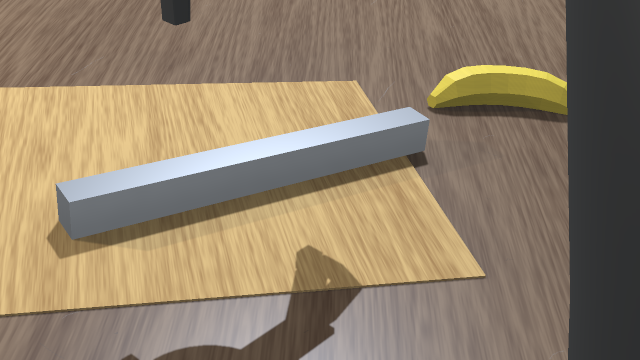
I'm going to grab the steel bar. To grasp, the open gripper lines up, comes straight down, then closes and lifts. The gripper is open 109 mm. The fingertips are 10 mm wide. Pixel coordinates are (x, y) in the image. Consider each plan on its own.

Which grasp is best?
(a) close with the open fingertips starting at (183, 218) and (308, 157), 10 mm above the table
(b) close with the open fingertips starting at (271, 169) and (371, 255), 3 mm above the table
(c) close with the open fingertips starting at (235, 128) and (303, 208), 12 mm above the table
(c)

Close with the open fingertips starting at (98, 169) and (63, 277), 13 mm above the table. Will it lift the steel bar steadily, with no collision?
No.

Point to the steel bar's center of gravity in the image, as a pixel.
(261, 165)

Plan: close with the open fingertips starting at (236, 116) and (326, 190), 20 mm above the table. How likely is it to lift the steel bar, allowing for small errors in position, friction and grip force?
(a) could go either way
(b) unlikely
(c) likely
a

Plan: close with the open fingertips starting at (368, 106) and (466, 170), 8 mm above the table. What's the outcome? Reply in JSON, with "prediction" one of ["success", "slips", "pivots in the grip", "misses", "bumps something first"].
{"prediction": "pivots in the grip"}

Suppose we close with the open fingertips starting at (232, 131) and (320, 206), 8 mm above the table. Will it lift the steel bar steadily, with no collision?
Yes.

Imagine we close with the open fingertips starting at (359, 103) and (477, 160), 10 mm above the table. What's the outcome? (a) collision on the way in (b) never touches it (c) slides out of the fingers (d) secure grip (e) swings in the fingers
e
